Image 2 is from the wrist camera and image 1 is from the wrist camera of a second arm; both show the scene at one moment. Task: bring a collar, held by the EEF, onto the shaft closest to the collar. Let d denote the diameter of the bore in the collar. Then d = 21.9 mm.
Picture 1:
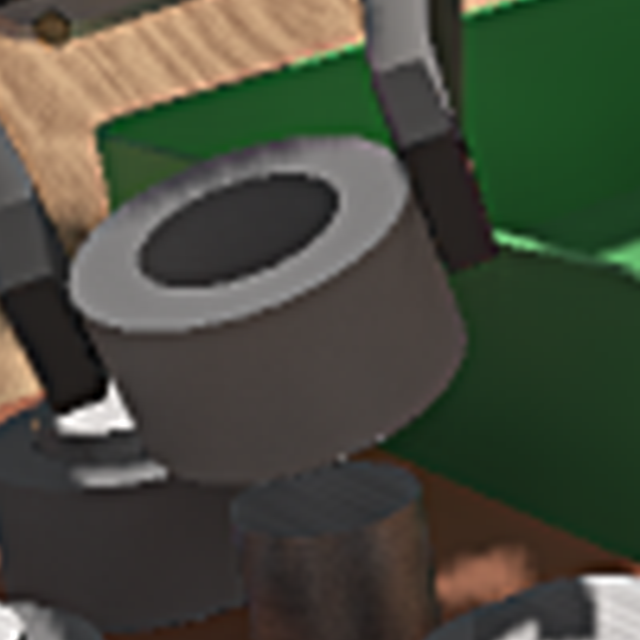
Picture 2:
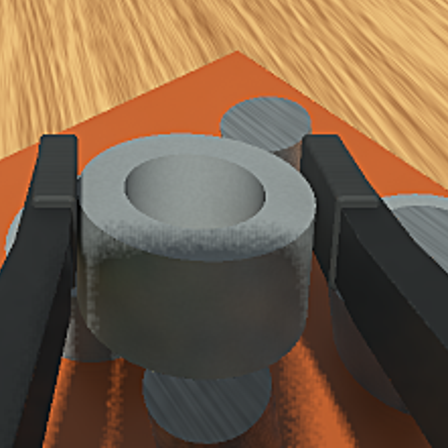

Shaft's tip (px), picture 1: (324, 498)
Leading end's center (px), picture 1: (303, 383)
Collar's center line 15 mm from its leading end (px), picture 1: (253, 264)
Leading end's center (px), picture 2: (190, 294)
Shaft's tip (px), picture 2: (206, 381)
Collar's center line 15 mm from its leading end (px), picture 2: (193, 212)
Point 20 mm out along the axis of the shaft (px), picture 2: (187, 292)
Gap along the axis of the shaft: 15.1 mm
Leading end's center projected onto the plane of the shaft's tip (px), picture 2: (203, 359)
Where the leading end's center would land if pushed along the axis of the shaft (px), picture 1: (327, 512)
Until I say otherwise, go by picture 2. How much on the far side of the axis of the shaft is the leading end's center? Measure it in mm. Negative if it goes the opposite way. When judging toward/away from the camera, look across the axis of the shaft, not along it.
+4.1
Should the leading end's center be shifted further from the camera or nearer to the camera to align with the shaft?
Nearer
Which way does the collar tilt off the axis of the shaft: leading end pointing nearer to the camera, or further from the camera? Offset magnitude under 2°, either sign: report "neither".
Nearer
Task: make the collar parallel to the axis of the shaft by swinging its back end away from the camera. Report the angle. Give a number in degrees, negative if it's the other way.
-9
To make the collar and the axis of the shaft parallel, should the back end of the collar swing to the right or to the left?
Left
